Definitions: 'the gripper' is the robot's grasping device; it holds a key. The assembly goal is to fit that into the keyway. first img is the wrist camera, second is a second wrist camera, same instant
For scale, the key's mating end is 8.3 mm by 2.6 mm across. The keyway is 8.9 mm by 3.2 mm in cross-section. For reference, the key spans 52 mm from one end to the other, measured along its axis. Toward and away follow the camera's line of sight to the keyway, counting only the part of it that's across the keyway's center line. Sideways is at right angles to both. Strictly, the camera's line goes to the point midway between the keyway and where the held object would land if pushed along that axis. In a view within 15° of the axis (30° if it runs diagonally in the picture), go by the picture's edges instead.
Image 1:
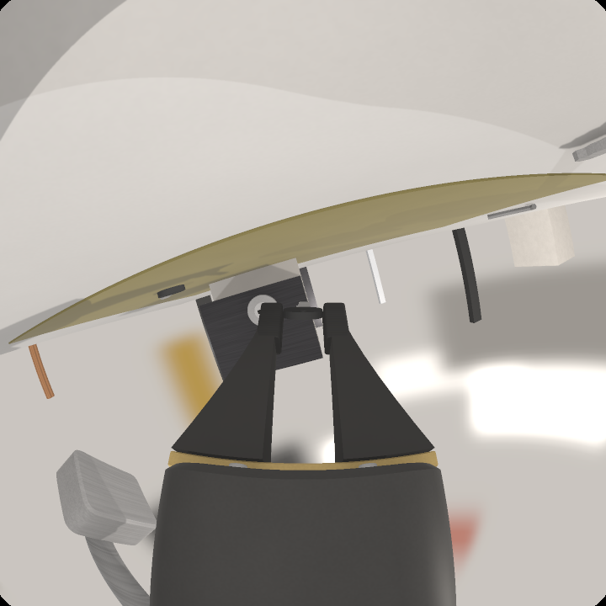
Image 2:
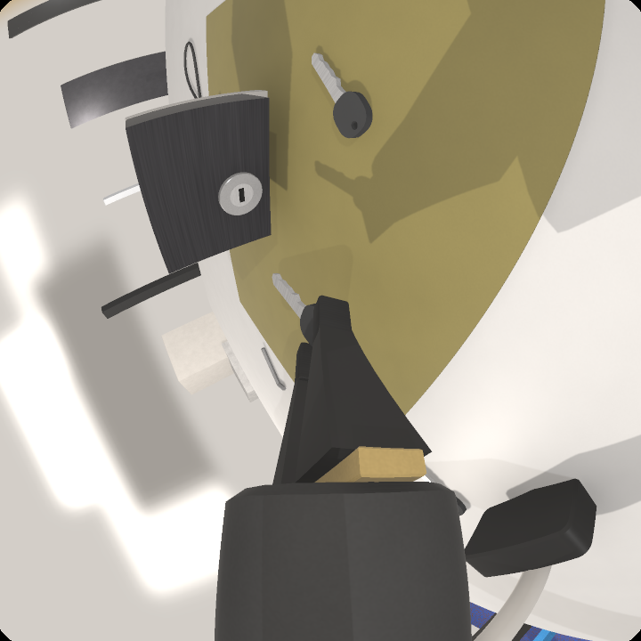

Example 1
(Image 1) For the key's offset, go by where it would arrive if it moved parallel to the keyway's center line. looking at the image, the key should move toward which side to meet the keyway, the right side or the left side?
the left side
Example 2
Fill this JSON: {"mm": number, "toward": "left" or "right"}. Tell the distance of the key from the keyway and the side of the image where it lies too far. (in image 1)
{"mm": 32.9, "toward": "right"}
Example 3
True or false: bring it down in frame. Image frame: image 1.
True
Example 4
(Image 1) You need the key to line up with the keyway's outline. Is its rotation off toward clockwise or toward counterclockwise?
It's off toward clockwise.
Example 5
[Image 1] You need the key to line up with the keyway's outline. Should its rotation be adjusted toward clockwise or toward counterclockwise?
It should be adjusted toward counterclockwise.
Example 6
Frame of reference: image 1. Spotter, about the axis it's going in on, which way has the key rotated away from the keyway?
Clockwise
